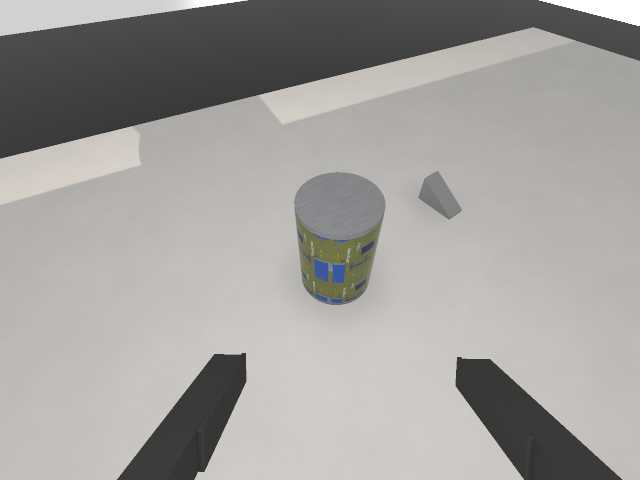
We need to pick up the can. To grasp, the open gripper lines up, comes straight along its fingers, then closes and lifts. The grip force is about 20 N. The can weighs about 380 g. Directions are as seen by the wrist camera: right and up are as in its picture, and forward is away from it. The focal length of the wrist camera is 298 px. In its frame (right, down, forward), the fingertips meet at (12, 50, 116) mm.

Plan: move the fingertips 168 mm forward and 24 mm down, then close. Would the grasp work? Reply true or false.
false
